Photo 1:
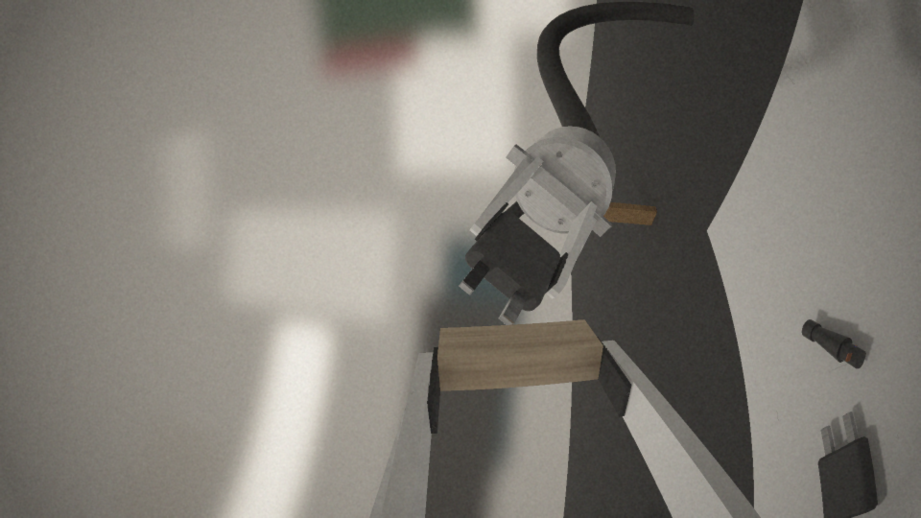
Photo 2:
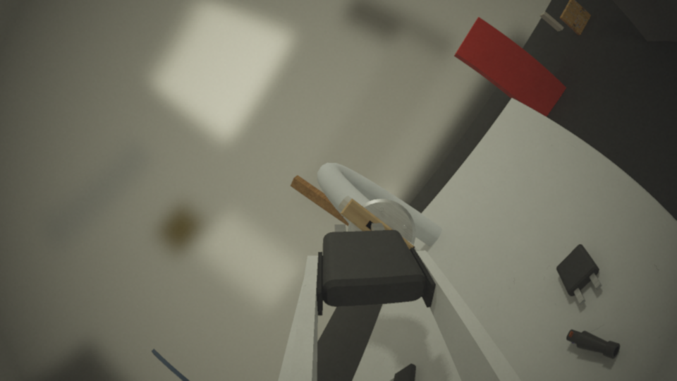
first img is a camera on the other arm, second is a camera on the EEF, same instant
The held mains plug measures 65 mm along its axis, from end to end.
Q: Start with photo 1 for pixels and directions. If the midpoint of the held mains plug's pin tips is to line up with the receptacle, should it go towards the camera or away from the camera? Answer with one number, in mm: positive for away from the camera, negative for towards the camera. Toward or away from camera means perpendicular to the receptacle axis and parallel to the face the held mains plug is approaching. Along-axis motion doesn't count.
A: 9
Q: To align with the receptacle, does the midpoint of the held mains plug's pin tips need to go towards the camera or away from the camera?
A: away
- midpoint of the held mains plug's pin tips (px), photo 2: (358,226)
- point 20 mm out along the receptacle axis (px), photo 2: (384,235)
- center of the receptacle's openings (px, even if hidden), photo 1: (531,336)
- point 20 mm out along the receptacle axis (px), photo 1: (523,314)
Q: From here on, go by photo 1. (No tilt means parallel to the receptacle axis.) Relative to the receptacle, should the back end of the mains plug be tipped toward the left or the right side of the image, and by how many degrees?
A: Toward the left side, 29 degrees
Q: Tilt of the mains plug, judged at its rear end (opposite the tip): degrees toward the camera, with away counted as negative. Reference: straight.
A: 7°
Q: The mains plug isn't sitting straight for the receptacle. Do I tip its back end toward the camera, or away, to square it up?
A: Away
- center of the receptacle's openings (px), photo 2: (384,236)
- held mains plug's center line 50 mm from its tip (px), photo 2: (371,273)
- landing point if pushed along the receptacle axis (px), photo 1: (490,327)
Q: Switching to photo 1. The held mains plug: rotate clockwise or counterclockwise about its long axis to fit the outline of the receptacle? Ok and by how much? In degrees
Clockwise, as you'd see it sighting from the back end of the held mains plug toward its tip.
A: clockwise, 37 deg
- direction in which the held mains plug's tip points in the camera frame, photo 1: [-0.43, 0.48, -0.77]
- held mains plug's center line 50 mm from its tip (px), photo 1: (521,250)
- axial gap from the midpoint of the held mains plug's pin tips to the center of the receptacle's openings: 21 mm
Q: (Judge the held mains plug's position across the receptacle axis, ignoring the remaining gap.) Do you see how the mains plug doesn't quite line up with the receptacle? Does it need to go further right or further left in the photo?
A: It needs to go further right.
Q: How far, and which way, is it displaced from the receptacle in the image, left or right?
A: 14 mm left
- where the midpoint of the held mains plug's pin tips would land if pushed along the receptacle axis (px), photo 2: (361,228)
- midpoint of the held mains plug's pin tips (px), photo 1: (486,305)
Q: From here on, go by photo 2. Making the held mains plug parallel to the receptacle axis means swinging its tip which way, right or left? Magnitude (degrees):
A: right, 12 deg
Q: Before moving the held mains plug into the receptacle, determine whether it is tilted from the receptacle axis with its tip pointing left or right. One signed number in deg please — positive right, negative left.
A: -12
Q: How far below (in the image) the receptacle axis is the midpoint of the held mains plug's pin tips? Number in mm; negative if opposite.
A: -6
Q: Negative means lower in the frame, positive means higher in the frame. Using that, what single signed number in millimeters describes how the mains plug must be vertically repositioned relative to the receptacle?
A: -6 mm
